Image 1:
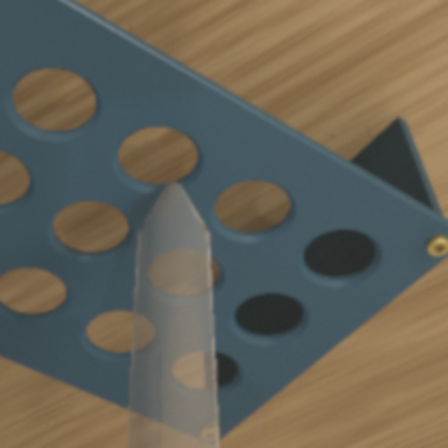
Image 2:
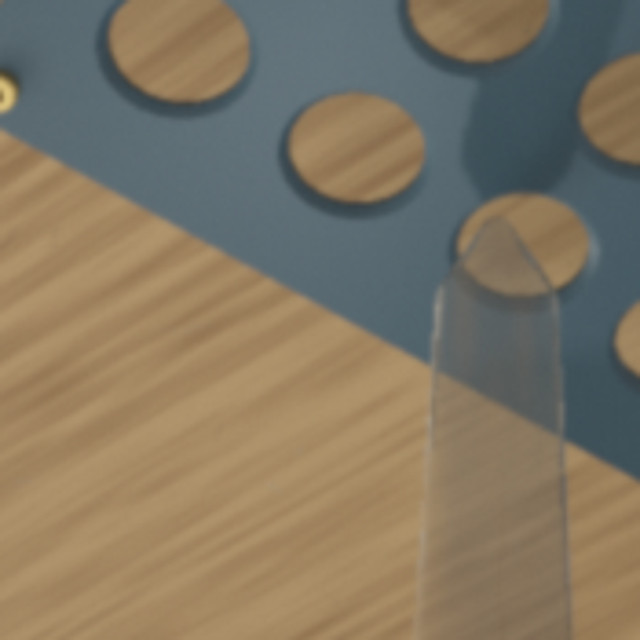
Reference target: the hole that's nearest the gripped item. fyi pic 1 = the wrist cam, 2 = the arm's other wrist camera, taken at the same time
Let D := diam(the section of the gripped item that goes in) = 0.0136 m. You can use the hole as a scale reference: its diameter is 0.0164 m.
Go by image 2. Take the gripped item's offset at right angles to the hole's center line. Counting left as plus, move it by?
-3.2 mm

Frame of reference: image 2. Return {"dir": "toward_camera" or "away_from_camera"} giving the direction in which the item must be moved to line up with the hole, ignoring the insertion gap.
{"dir": "away_from_camera"}
